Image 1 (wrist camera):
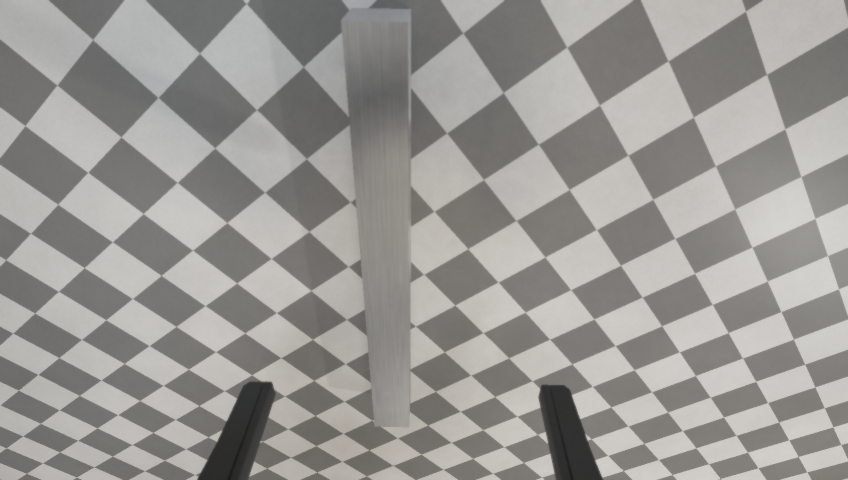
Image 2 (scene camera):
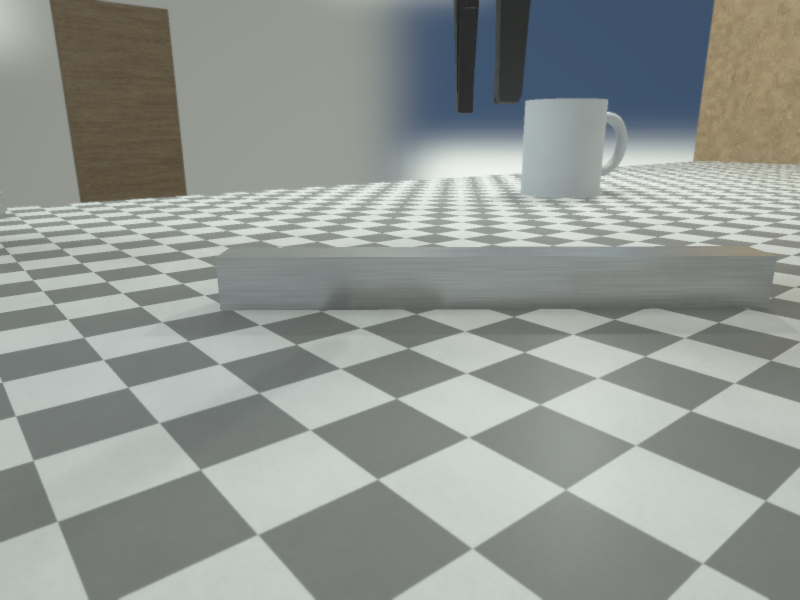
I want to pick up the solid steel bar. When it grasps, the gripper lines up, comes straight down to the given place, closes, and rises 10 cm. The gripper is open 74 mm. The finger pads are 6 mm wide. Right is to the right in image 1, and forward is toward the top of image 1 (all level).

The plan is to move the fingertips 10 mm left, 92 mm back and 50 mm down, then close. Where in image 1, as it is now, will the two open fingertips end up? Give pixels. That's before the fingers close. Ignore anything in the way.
(319, 415) and (470, 417)

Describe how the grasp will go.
It swings in the fingers, since they grip too far from its center of mass.

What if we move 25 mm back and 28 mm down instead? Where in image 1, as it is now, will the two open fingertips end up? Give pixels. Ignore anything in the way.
(310, 363) and (514, 365)

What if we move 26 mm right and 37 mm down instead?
(379, 296) and (594, 298)
